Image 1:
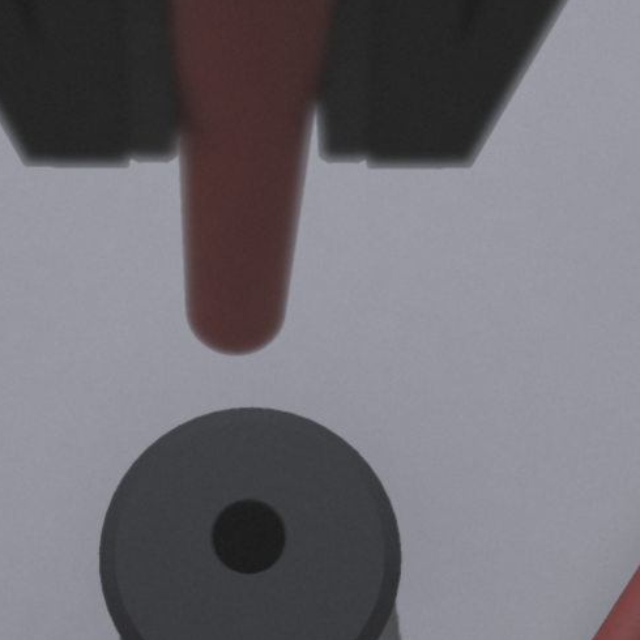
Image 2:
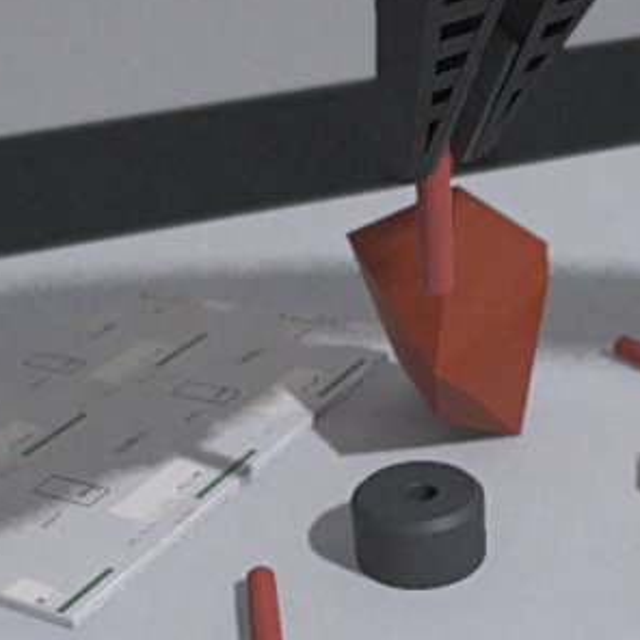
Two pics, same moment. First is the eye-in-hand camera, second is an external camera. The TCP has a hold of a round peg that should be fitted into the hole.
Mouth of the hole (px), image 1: x=248, y=537
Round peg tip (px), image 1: x=235, y=310
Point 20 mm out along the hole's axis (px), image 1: x=243, y=503
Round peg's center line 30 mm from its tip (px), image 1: x=248, y=59
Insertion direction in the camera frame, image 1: [0.01, 0.24, 0.97]
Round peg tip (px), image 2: x=436, y=288
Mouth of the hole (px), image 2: x=421, y=492
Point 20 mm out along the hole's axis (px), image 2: x=416, y=406
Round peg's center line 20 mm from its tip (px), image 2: x=433, y=183
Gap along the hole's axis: 47 mm
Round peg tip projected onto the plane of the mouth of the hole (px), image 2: x=448, y=505
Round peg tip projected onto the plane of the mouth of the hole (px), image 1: x=250, y=454
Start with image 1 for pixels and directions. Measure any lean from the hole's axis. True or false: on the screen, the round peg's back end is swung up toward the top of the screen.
True
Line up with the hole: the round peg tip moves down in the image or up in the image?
Down
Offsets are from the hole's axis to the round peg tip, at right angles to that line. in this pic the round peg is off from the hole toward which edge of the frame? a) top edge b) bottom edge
a
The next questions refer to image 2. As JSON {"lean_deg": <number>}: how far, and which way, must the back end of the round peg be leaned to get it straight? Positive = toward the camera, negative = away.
{"lean_deg": -5}
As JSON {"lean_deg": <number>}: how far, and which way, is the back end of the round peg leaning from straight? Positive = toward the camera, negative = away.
{"lean_deg": 5}
